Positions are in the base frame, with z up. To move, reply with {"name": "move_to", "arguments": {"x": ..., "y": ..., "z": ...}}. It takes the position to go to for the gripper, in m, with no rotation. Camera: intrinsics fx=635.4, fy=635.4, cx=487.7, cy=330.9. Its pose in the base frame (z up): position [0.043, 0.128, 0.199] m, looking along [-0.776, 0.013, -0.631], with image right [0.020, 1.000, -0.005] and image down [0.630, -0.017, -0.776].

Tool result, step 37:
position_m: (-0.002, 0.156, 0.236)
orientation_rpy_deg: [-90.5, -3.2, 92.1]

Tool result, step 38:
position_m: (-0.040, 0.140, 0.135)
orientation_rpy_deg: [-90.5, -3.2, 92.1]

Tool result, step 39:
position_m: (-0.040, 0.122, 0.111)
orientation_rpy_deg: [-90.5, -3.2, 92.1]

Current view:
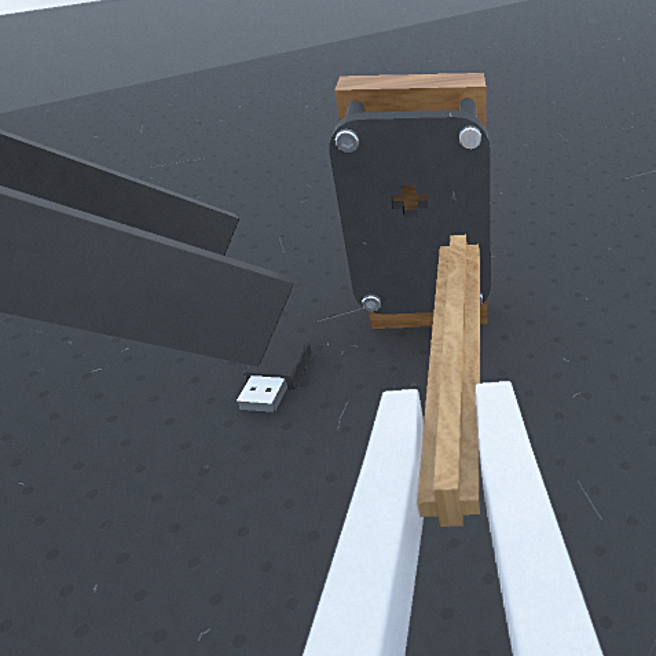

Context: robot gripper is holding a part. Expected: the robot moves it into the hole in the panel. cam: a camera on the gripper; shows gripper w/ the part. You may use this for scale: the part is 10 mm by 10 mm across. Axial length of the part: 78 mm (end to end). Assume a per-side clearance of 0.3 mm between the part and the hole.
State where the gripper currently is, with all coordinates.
(-0.040, 0.122, 0.111)

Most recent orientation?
[-90.5, -3.2, 92.1]

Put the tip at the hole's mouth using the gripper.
{"name": "move_to", "arguments": {"x": -0.067, "y": 0.107, "z": 0.111}}
